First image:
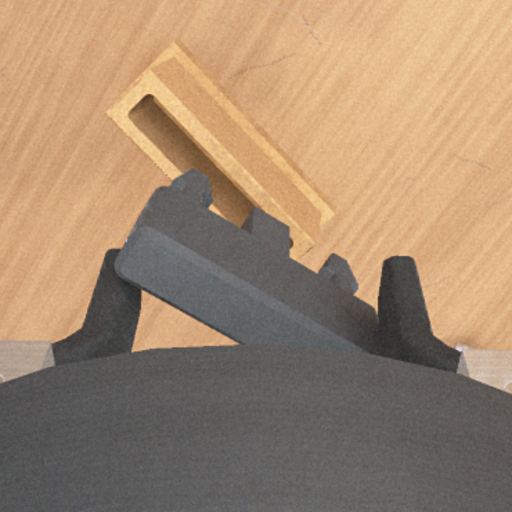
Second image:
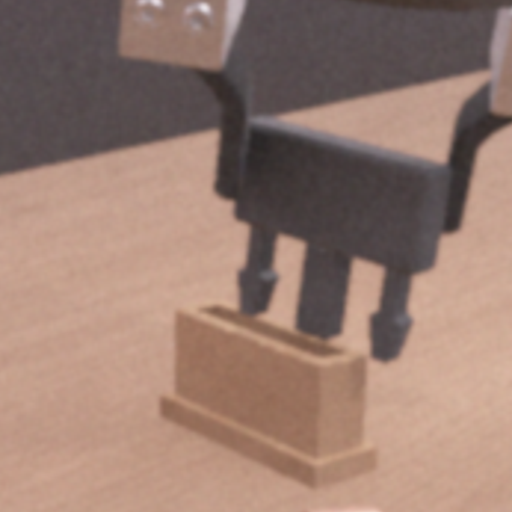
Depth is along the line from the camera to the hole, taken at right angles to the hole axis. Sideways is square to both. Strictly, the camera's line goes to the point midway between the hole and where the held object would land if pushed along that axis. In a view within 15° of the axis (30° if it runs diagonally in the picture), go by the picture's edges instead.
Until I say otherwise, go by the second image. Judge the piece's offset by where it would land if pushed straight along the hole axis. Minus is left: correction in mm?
-9 mm
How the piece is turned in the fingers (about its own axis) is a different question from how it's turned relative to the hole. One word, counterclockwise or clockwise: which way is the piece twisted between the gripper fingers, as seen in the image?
clockwise
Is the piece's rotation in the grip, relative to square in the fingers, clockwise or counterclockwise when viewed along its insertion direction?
Clockwise
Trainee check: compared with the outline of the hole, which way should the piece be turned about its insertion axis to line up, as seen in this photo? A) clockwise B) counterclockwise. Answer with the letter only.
A
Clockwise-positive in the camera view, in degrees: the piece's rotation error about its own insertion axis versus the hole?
-13.9°
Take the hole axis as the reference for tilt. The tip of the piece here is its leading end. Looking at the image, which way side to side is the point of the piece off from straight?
Left
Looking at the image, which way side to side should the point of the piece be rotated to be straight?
Right
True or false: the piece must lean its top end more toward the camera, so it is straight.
False
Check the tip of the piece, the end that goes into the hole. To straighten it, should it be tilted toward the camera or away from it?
Toward the camera
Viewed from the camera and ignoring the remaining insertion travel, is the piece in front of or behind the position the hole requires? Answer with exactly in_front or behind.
in_front
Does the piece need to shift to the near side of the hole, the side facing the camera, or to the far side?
far
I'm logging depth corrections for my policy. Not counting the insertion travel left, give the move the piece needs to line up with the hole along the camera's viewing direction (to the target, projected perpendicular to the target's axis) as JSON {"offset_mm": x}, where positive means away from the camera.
{"offset_mm": 8}
